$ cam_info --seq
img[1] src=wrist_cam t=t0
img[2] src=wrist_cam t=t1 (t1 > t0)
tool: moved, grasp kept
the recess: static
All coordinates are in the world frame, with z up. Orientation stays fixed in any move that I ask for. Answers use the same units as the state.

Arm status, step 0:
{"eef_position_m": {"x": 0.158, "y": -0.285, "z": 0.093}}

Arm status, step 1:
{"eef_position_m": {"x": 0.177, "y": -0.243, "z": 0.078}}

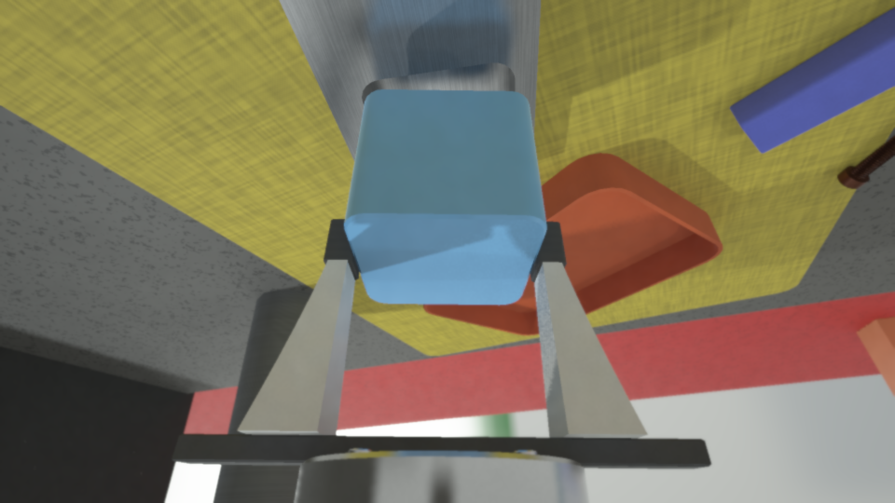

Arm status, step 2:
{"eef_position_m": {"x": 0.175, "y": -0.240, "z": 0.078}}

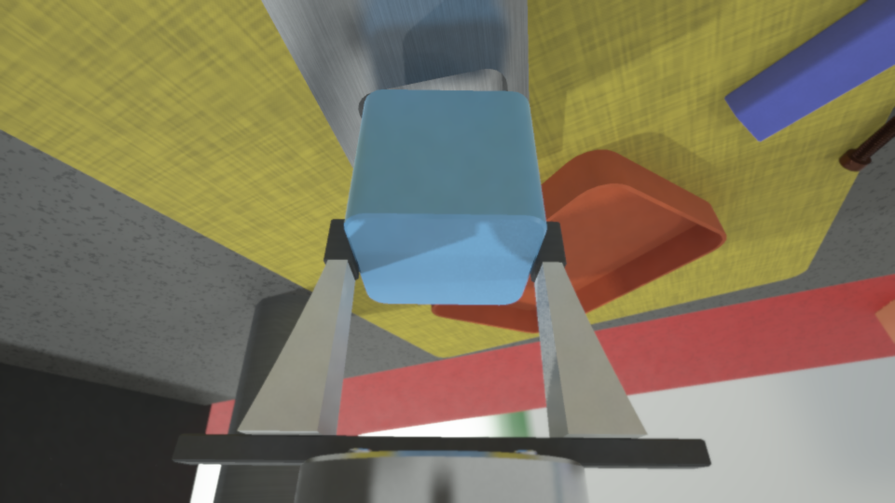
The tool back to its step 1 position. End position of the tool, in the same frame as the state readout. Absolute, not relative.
{"x": 0.177, "y": -0.243, "z": 0.078}
